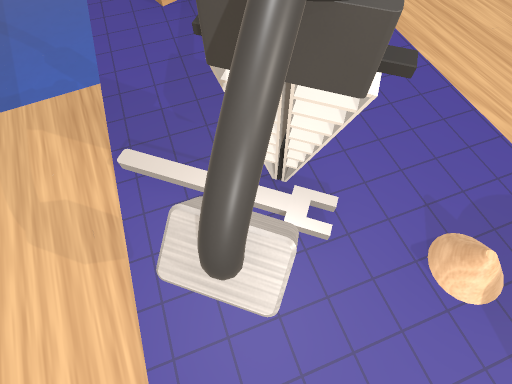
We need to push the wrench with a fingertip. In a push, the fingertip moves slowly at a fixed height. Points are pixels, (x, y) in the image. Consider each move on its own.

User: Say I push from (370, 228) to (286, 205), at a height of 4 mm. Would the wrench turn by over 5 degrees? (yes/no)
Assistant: no

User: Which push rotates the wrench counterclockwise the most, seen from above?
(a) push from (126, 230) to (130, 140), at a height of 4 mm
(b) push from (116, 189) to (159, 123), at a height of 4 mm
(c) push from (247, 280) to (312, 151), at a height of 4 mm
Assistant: (c)

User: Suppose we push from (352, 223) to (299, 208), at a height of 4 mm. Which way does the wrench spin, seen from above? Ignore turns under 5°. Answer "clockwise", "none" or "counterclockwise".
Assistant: none
